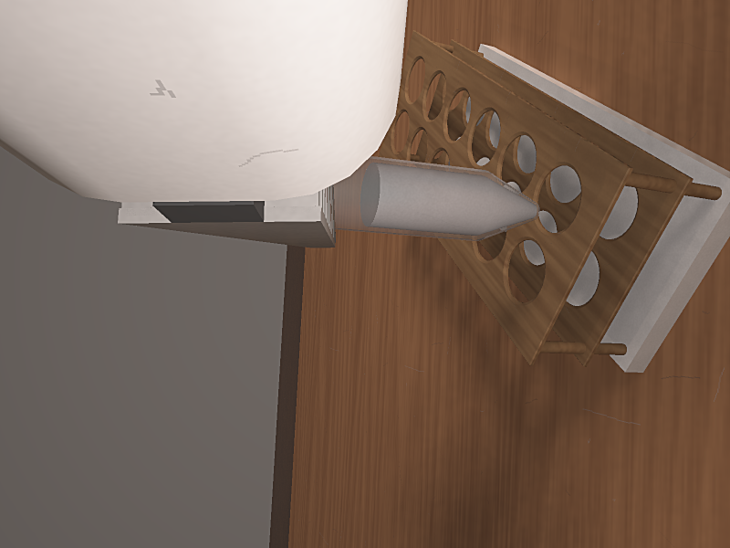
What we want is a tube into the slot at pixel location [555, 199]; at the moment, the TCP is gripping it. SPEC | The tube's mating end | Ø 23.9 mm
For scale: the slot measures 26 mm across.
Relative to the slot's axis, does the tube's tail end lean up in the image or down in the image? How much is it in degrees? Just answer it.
down, 1 degree

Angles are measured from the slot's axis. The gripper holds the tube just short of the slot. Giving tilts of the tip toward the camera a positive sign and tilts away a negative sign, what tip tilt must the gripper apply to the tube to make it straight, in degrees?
-3°

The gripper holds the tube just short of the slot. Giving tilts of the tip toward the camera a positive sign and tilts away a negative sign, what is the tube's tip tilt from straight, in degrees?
+3°

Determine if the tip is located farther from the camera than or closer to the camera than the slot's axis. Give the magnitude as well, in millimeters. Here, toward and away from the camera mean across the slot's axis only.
closer, 16.4 mm

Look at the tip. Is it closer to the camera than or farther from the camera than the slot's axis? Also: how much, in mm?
closer, 16.4 mm

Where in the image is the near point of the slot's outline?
[578, 201]

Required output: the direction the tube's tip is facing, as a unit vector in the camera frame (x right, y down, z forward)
[0.95, 0.06, 0.30]

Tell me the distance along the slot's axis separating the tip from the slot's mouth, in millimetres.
20.4 mm
